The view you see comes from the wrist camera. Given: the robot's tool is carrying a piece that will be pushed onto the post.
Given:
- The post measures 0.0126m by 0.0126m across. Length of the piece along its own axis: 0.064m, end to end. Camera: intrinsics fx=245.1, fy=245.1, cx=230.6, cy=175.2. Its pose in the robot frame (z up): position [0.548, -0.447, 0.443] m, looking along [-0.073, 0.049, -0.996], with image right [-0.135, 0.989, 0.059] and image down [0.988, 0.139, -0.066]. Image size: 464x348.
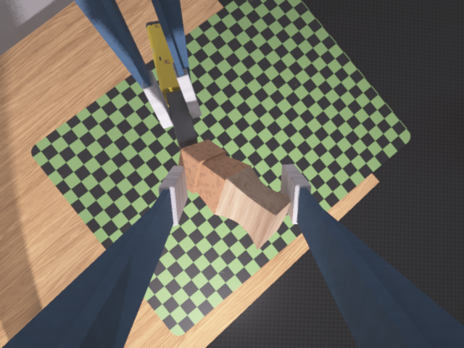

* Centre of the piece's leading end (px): (192, 159)
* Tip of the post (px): (188, 145)
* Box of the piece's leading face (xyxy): [175, 138, 209, 180]
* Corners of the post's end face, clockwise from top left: (178, 141), (196, 138), (198, 149), (181, 153)
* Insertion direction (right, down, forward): [-0.29, -0.79, 0.53]
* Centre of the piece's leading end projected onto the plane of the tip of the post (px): (188, 145)
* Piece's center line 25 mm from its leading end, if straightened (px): (201, 192)

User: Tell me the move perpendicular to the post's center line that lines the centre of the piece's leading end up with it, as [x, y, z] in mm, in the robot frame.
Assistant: [-0.1, 0.0, 0.1]

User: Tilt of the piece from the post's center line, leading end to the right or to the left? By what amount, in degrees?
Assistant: 31° left

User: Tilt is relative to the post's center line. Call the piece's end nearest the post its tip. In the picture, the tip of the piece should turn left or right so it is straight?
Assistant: right

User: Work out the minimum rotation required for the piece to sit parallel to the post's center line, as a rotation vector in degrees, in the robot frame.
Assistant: [15, 5, -27]

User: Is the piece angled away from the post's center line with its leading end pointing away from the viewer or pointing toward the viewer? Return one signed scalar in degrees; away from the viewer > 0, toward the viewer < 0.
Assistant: 0

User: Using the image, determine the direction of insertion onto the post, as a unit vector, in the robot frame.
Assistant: [-0.78, -0.37, -0.50]

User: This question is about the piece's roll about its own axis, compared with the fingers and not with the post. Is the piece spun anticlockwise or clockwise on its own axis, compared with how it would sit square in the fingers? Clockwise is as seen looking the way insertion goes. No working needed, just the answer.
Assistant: Clockwise

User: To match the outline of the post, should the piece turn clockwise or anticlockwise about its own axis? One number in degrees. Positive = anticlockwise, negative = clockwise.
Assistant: 24
